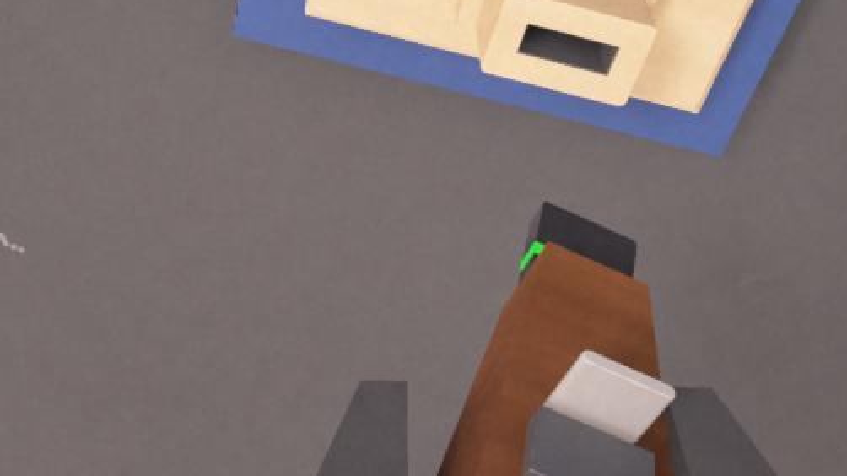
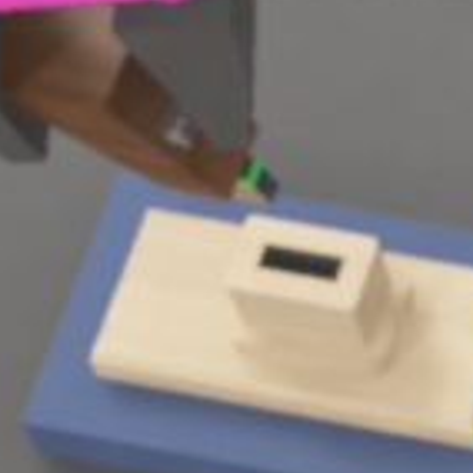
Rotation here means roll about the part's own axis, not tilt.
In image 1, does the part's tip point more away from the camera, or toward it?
away
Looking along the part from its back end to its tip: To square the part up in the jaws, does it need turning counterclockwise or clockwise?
counterclockwise
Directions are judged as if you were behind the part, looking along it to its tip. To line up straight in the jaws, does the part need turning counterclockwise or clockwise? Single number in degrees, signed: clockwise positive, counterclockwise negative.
-20.7
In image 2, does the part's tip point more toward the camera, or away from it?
away
